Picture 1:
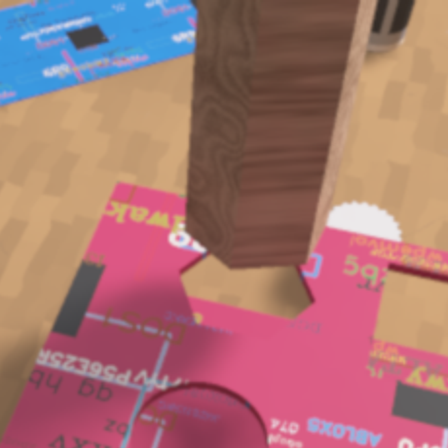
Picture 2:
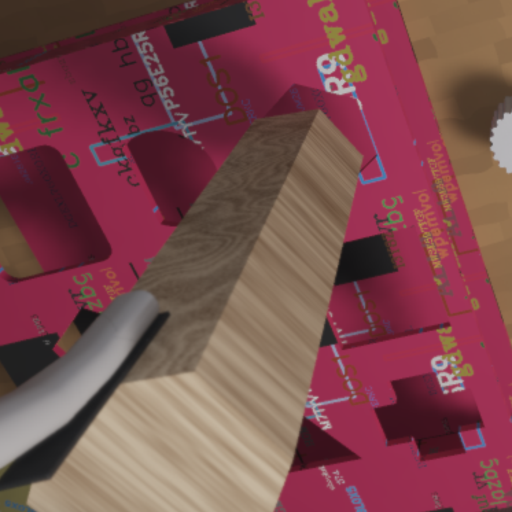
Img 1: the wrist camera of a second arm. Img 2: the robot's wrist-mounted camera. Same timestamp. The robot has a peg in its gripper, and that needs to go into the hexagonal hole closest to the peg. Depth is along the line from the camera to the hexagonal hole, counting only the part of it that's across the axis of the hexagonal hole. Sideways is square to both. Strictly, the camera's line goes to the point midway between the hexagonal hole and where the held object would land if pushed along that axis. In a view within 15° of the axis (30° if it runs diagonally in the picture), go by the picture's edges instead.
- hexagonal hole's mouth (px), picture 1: x=246, y=285
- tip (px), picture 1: x=256, y=227
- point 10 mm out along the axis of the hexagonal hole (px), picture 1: x=250, y=261
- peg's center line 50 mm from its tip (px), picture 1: x=282, y=39
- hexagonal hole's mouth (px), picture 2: x=316, y=140
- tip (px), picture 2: x=300, y=166
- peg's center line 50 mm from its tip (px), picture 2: x=271, y=230
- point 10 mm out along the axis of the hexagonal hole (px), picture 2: x=309, y=152
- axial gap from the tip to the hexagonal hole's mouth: 22.9 mm
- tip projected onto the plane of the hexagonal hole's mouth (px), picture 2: x=316, y=139
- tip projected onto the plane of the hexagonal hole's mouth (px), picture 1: x=245, y=285
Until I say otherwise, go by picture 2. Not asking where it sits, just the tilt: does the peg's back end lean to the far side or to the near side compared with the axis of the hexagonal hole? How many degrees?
near side, 7°
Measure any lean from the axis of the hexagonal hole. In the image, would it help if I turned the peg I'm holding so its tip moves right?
Yes
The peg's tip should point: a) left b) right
b
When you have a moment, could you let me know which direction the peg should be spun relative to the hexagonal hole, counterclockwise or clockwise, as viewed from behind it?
Clockwise
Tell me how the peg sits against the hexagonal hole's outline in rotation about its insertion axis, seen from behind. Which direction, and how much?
Counterclockwise, 22 degrees
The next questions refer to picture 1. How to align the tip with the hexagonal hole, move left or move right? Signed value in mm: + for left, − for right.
-0.4
